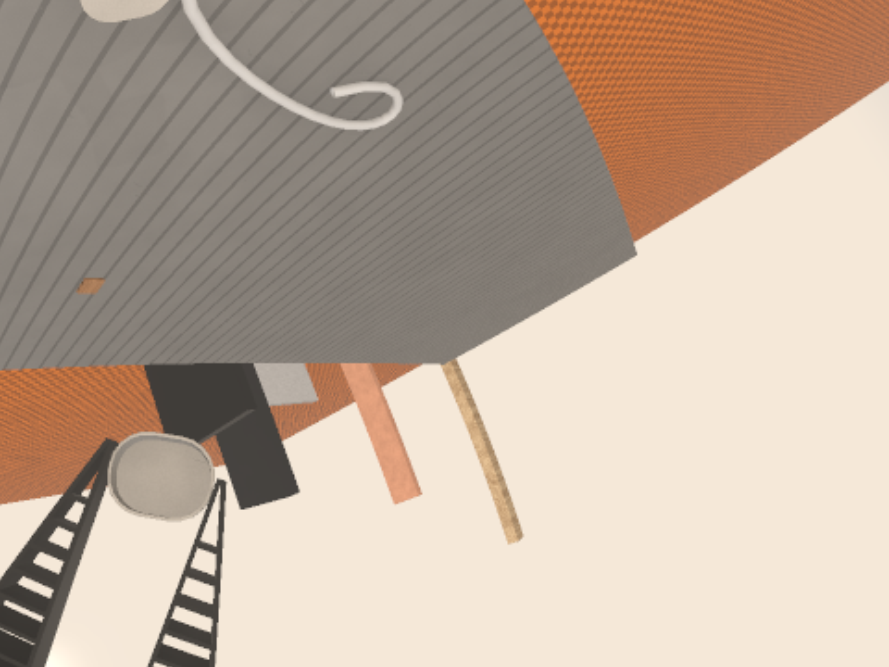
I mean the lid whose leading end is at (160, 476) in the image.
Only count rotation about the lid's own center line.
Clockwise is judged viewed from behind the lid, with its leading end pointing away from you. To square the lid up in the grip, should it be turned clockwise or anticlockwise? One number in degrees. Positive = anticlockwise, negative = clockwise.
11
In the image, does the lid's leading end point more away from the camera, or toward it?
Toward
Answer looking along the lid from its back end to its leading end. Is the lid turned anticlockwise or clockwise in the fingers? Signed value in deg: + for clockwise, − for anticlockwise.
11
